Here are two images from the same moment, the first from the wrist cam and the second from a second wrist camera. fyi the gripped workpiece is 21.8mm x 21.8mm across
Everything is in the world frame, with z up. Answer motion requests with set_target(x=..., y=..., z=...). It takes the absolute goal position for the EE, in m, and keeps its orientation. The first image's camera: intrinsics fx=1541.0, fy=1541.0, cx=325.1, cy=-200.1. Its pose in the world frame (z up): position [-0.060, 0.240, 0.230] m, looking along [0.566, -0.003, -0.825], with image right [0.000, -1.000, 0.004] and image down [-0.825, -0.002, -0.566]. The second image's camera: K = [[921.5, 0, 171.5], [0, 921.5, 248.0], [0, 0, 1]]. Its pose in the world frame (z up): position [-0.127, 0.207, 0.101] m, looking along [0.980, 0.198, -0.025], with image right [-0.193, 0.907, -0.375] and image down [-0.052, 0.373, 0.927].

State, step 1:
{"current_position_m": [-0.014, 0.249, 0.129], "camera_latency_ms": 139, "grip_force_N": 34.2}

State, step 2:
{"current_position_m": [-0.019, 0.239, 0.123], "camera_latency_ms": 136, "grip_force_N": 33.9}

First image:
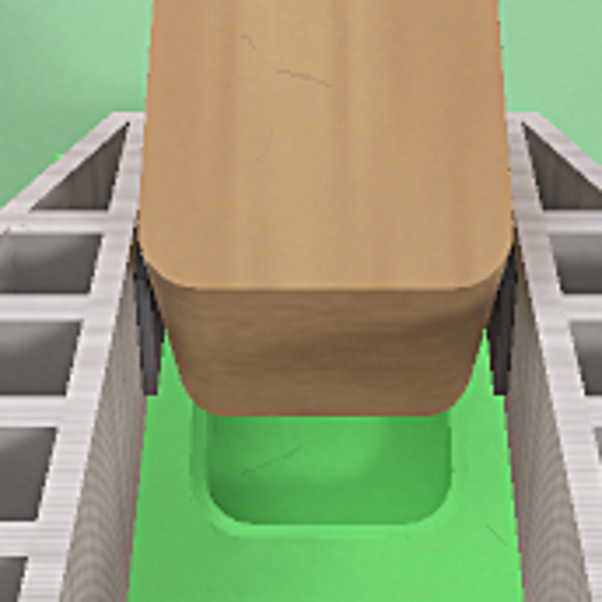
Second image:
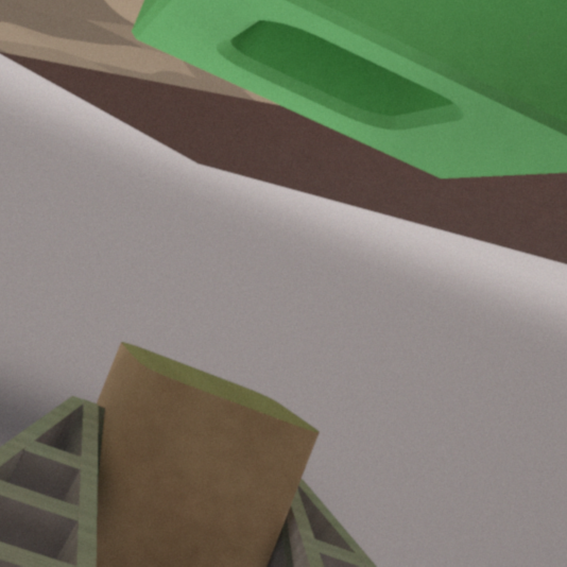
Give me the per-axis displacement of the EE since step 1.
[-0.005, -0.010, -0.006]

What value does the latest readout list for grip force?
33.9 N
